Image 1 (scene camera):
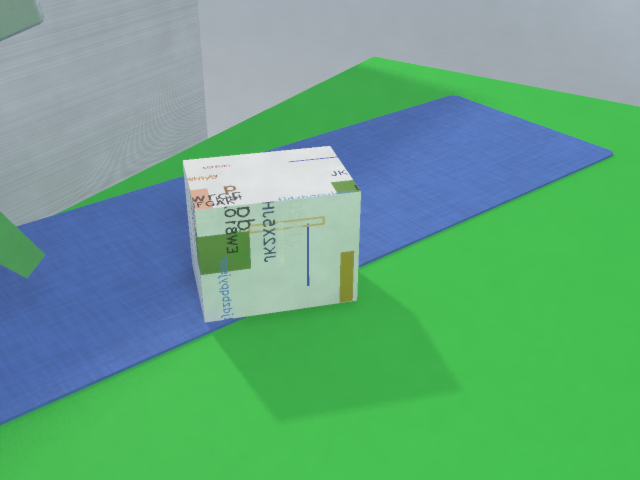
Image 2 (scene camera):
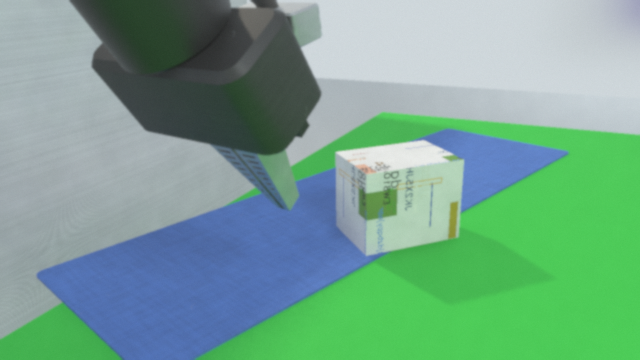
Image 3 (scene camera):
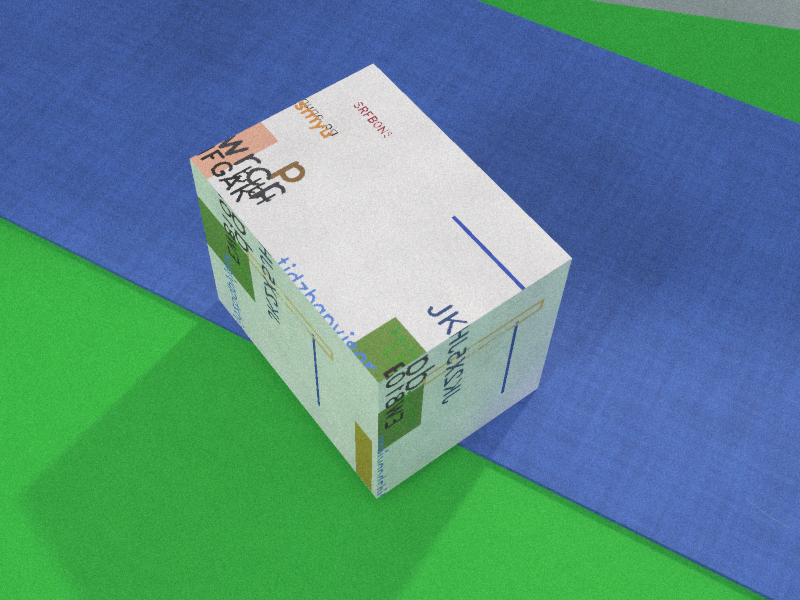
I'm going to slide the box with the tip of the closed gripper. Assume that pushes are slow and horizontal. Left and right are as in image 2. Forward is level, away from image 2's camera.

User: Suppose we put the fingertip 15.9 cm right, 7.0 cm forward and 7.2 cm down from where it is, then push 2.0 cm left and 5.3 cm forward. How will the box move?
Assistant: It slides, and turns counterclockwise by about 15° (seen from above).
